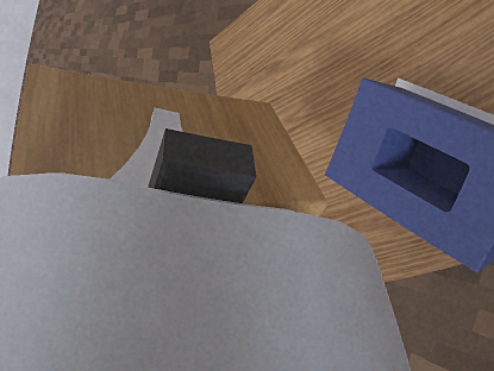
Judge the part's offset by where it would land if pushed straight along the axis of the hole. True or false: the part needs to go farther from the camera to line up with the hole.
False

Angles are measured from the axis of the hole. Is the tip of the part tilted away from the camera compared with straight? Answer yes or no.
no

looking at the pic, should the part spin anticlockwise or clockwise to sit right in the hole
anticlockwise

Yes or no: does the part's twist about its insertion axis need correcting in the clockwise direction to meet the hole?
No

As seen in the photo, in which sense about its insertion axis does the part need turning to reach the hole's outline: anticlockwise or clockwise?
anticlockwise
